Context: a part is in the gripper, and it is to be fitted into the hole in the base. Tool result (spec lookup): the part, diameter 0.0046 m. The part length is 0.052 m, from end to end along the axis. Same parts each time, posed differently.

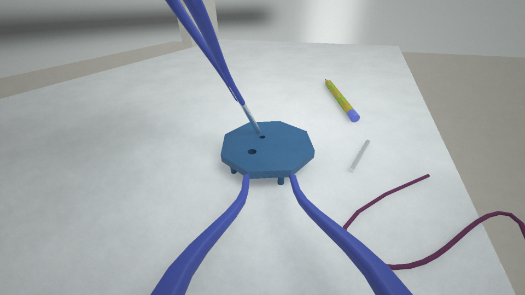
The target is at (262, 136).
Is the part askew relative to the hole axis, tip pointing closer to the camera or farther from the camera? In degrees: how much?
Farther, 13 degrees
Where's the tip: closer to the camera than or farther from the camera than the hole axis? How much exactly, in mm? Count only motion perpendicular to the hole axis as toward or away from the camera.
Farther, 6.2 mm
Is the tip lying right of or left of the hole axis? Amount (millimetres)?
Left, 3.0 mm
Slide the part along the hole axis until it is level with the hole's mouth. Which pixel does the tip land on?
(258, 133)

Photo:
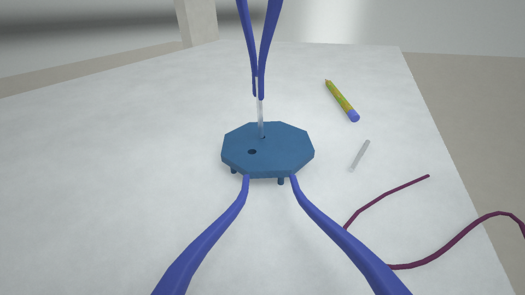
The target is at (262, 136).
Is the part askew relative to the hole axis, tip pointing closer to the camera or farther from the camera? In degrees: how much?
Closer, 2 degrees
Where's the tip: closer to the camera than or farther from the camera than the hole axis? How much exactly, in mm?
Closer, 3.3 mm
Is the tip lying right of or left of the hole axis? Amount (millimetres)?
Left, 1.0 mm
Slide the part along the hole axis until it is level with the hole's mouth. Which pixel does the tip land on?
(261, 138)

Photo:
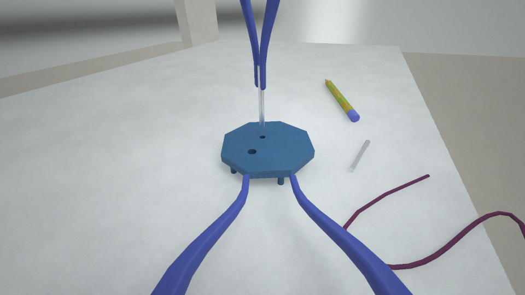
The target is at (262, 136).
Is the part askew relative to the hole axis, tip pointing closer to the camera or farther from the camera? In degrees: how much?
0 degrees
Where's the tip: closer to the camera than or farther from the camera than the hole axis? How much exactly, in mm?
0.0 mm
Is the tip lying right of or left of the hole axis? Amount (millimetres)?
0.0 mm
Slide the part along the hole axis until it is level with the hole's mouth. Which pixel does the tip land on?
(262, 136)

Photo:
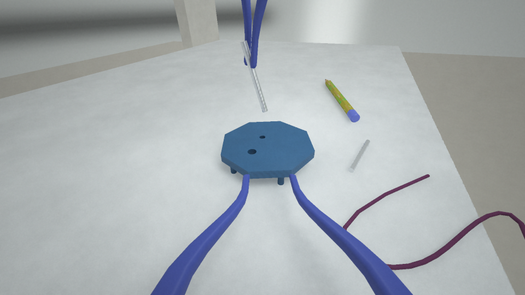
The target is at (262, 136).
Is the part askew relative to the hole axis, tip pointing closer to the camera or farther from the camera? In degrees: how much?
Closer, 3 degrees
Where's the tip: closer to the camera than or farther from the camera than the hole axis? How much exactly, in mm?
Closer, 5.5 mm
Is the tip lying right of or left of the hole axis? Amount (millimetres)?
Right, 2.8 mm
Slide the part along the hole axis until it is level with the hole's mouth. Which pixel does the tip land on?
(265, 140)

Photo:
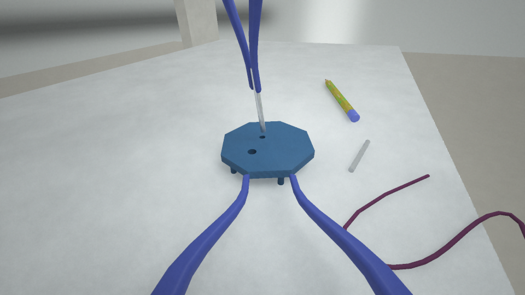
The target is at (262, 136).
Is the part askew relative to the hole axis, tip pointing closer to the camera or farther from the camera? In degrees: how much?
Closer, 1 degree
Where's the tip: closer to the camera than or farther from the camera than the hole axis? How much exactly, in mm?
Closer, 6.4 mm
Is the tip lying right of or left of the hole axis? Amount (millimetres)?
Right, 1.1 mm
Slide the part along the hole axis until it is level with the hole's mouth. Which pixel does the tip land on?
(263, 140)

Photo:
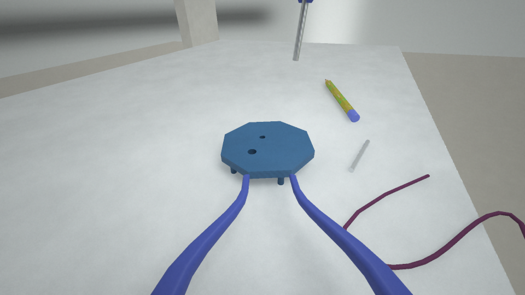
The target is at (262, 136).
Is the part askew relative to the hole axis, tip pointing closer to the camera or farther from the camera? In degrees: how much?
0 degrees
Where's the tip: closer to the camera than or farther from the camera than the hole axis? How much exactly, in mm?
Farther, 7.3 mm
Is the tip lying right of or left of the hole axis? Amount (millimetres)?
Right, 25.7 mm
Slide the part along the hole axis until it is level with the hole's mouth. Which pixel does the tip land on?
(290, 133)

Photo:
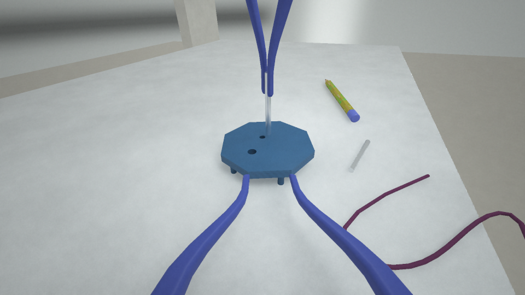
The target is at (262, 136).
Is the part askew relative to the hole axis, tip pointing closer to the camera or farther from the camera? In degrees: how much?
0 degrees
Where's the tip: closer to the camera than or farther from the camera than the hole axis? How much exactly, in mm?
Closer, 3.2 mm
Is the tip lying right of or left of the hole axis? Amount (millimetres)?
Right, 5.3 mm
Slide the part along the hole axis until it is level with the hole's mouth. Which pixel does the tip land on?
(268, 138)
